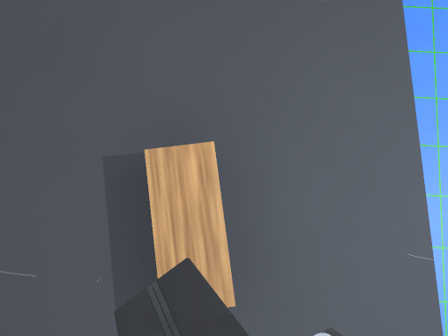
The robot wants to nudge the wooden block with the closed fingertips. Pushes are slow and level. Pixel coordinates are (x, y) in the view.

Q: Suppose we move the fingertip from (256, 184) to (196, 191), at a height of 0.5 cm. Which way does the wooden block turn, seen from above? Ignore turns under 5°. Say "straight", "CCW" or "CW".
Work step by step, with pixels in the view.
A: In the view, it goes mostly left.
The center of mass is at (189, 226).
The push's line passes above the center of mass.
Pushing left, above the center of mass, turns it counterclockwise.
Answer: CCW
